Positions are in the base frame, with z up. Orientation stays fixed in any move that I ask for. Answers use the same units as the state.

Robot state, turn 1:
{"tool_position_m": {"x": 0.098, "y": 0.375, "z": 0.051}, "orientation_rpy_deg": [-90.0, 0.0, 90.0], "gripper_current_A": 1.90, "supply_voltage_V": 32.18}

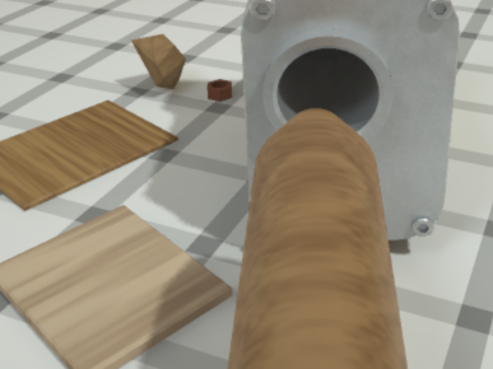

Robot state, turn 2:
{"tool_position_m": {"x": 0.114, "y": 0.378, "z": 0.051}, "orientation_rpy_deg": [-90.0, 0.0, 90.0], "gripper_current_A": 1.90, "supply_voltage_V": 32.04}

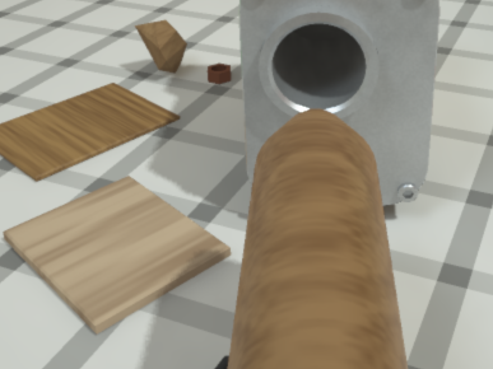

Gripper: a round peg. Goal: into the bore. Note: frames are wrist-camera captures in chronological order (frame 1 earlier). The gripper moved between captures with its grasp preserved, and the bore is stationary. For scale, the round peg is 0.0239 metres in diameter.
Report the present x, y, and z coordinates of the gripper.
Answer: {"x": 0.114, "y": 0.378, "z": 0.051}
